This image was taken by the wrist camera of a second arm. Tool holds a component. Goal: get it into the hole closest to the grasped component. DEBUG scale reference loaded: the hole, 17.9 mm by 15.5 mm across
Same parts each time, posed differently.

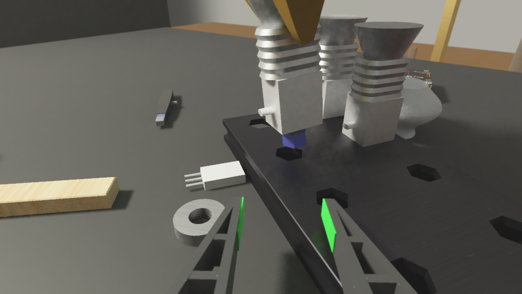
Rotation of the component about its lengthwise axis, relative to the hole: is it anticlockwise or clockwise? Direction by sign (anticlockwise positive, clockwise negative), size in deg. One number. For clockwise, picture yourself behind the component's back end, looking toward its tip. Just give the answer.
0.4

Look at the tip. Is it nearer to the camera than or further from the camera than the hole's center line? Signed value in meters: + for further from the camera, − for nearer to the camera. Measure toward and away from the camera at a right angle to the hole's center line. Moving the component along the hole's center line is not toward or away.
0.0015

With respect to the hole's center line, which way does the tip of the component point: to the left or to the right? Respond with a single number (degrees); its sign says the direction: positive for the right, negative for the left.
6.1
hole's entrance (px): (289, 153)
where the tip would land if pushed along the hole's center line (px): (294, 152)

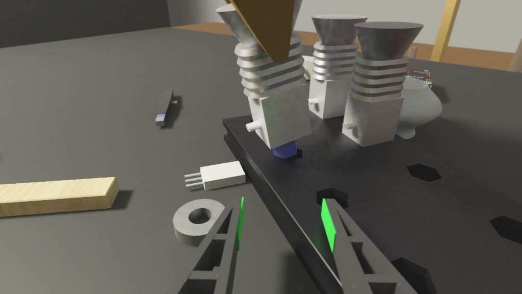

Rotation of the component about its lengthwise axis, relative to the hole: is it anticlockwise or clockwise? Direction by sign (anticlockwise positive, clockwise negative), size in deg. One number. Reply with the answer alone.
0.2

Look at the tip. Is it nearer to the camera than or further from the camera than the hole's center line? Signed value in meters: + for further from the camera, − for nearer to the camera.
-0.0010

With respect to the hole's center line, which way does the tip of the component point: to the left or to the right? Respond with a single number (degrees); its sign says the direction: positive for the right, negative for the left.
9.6
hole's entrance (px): (289, 153)
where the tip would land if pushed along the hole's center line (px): (285, 153)

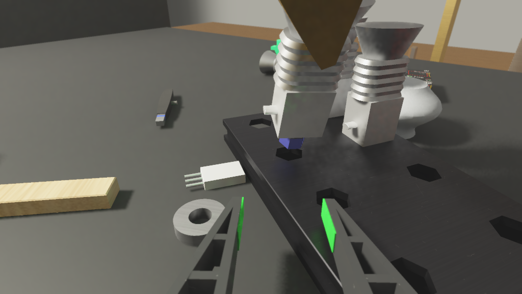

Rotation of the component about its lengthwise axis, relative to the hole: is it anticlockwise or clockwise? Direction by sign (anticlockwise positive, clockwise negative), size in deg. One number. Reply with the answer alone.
-12.1

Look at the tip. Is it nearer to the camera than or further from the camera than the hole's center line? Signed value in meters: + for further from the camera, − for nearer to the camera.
0.0035

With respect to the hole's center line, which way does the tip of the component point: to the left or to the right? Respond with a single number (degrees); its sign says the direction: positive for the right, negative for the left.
-7.6
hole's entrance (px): (289, 153)
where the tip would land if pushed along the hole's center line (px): (290, 150)

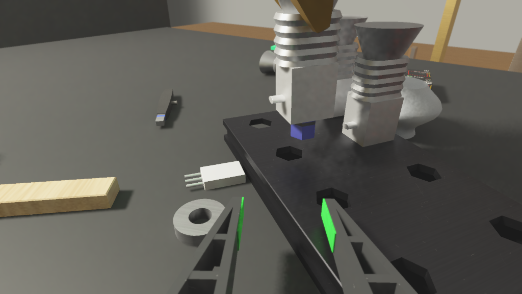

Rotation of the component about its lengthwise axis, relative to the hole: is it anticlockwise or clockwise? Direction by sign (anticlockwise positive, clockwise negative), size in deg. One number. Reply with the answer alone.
-4.0

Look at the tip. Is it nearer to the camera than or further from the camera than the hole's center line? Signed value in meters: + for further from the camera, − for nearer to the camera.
0.0017

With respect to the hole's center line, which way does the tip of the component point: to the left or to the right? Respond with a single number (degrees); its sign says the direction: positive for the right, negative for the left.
1.7
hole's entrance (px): (289, 153)
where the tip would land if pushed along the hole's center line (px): (301, 152)

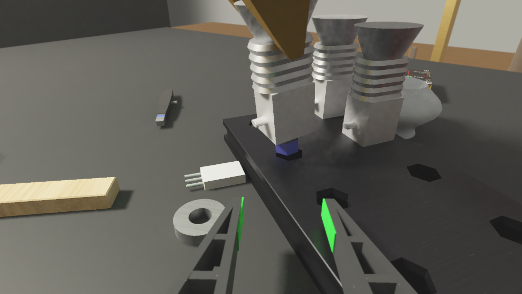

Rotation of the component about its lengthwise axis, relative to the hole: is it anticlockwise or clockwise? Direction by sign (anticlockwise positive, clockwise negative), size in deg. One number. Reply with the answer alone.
3.8

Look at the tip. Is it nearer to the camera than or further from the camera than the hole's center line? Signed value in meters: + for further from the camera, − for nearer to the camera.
0.0025

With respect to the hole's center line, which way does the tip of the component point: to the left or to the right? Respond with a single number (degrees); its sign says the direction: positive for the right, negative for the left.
5.1
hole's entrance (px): (289, 153)
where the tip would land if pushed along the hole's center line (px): (287, 150)

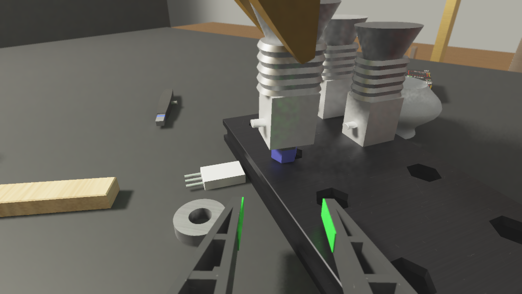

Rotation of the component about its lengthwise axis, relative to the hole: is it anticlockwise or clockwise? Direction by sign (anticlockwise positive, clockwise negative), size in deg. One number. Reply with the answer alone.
-6.5

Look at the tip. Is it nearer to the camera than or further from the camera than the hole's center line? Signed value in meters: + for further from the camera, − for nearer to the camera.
-0.0049

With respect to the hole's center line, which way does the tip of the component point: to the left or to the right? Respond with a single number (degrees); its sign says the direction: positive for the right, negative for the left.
-1.7
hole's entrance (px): (289, 153)
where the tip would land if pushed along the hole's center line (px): (283, 157)

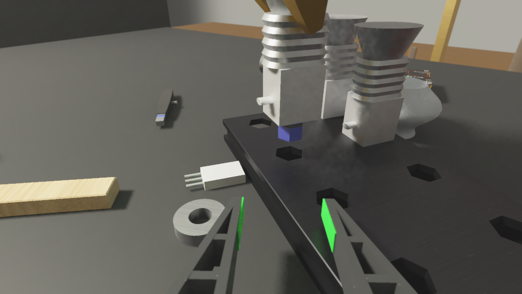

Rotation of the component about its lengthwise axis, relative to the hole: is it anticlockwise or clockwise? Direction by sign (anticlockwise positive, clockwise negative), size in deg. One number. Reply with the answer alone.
0.0

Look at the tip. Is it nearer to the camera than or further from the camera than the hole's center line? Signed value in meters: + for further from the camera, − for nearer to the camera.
0.0000

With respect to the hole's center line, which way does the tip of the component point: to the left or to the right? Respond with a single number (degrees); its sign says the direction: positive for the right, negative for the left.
0.0
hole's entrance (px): (289, 153)
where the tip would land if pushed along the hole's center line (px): (289, 153)

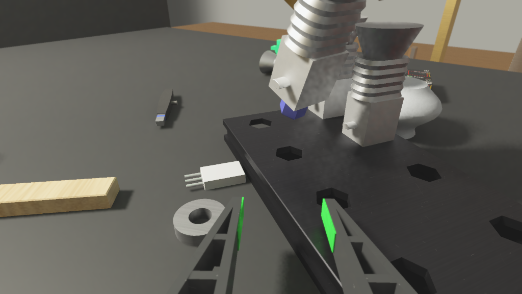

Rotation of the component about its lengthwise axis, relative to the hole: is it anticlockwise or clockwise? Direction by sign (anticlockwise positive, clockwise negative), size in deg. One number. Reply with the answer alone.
15.6

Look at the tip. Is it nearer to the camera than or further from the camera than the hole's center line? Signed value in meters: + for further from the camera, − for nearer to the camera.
0.0054

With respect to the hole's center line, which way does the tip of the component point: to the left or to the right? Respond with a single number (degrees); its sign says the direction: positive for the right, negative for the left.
-13.5
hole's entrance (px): (289, 153)
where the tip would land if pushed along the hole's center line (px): (289, 148)
